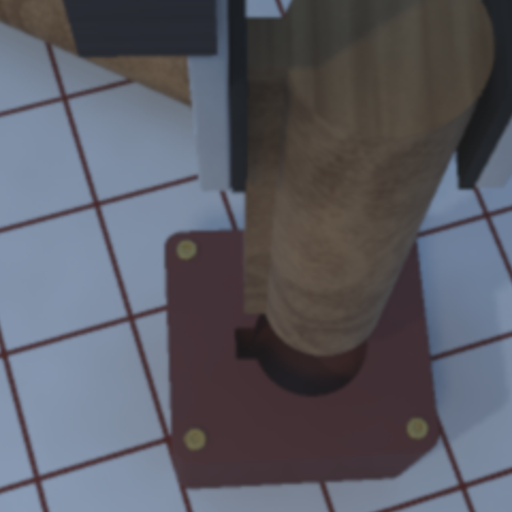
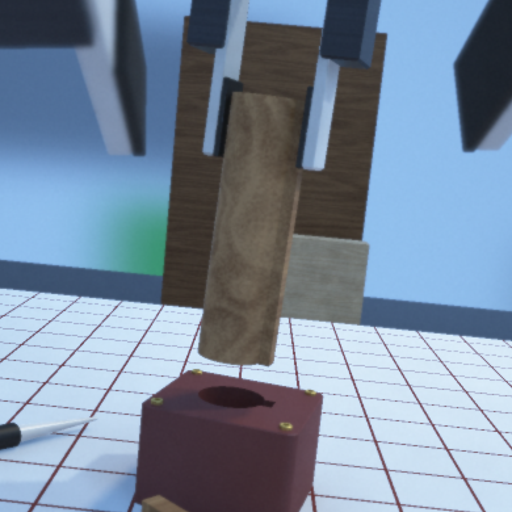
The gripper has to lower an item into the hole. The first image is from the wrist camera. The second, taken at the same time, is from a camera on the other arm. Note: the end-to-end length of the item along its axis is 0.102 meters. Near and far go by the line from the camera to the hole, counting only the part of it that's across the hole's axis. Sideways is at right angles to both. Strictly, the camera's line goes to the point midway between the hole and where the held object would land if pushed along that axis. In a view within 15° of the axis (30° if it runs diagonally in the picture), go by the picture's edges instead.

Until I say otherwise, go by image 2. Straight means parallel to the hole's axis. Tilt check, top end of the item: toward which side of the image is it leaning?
Right
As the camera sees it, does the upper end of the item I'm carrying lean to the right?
Yes
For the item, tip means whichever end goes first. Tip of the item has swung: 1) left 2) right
1
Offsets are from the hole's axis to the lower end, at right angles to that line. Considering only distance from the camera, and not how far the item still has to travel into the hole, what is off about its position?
It is too close to the camera
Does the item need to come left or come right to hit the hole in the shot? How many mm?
Right, 2 mm
